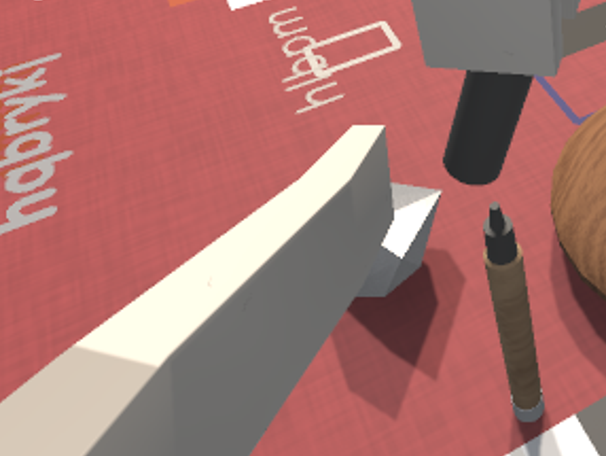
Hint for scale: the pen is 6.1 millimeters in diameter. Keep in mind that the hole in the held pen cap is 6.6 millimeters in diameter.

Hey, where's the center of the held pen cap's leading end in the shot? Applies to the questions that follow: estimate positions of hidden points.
(472, 164)
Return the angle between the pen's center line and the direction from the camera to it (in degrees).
40
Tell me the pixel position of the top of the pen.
(494, 205)
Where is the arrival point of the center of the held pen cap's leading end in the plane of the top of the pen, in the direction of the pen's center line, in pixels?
(479, 204)
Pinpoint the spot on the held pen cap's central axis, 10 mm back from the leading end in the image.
(484, 123)
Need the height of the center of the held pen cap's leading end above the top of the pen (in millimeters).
10.6
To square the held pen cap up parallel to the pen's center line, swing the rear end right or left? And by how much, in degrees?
19 deg left
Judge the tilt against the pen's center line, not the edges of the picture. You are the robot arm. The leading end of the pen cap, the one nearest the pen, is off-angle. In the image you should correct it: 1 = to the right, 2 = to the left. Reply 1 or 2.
1
